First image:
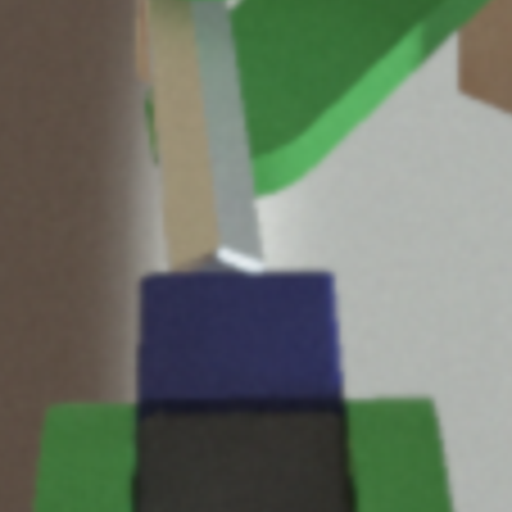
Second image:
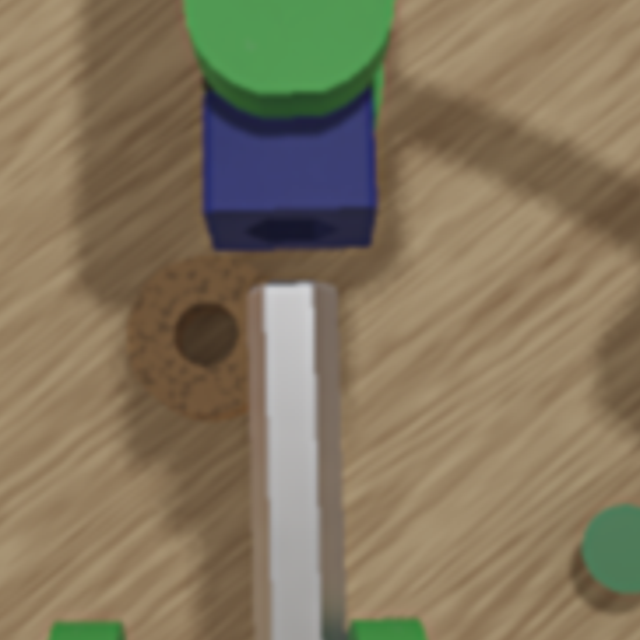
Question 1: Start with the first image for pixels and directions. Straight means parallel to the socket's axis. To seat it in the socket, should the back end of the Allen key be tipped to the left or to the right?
right
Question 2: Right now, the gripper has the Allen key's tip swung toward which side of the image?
Right
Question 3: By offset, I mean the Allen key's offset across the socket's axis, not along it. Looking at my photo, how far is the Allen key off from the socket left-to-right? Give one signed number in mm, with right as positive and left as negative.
-1.2 mm
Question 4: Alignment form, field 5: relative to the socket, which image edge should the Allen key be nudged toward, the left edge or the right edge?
Right edge
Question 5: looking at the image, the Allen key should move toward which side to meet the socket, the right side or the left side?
the right side
